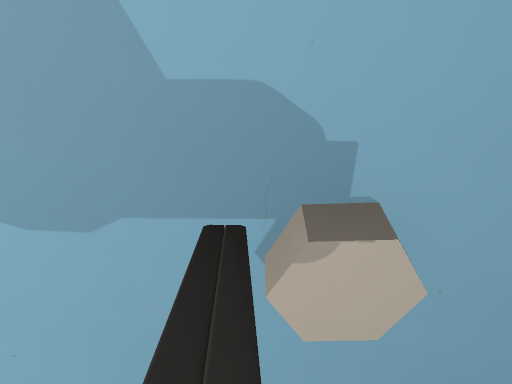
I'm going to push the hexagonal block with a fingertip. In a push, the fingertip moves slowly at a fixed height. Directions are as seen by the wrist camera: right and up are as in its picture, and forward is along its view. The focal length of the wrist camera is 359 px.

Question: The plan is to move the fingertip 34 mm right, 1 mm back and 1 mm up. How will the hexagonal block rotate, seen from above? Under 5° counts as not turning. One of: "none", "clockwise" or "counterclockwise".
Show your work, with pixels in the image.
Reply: The push goes from (225, 231) to (333, 228).
In the image, it goes mostly right.
The center of mass is at (340, 273). Projected to the push's height, it's at (341, 280).
The push's line passes above the center of mass.
Pushing right, above the center of mass, turns it clockwise.
Answer: clockwise

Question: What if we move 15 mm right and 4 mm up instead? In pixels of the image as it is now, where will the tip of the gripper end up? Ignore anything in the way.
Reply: (271, 218)
